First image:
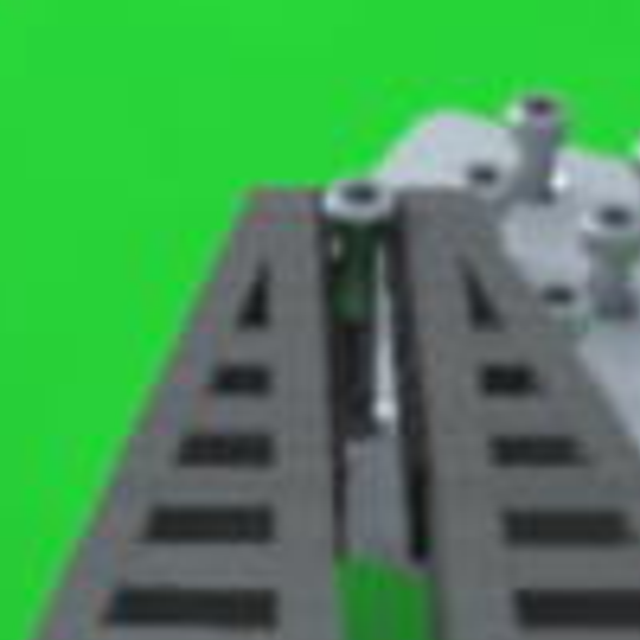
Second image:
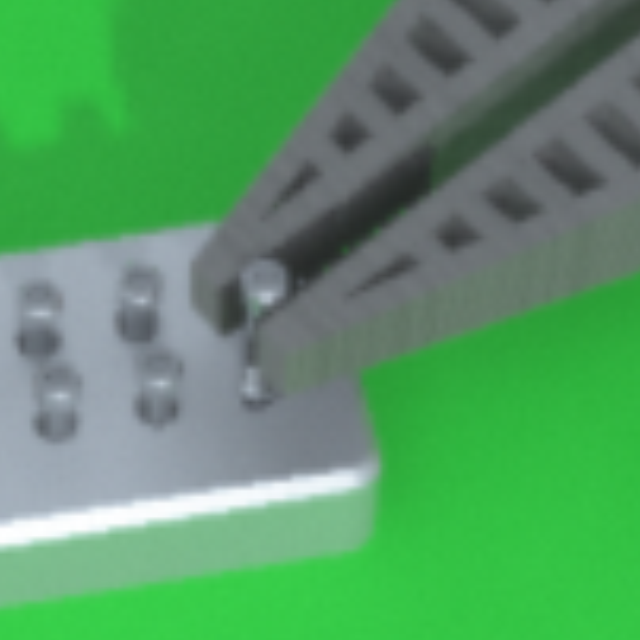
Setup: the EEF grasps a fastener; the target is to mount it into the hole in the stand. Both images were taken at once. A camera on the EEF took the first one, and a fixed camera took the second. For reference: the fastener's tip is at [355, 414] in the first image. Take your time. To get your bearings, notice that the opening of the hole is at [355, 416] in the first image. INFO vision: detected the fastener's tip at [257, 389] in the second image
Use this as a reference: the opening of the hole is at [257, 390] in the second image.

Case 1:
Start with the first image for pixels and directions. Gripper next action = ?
It's lined up and straight, so push it straight in.
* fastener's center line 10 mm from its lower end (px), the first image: [358, 297]
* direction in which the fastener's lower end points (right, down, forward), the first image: [0.02, 0.87, 0.49]
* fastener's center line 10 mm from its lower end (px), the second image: [261, 329]
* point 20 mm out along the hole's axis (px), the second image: [265, 269]
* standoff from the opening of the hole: 0.2 mm
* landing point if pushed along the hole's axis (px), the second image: [257, 390]
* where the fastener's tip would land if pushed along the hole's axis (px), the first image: [355, 416]
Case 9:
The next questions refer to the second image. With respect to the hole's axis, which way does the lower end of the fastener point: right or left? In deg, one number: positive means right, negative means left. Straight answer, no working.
0
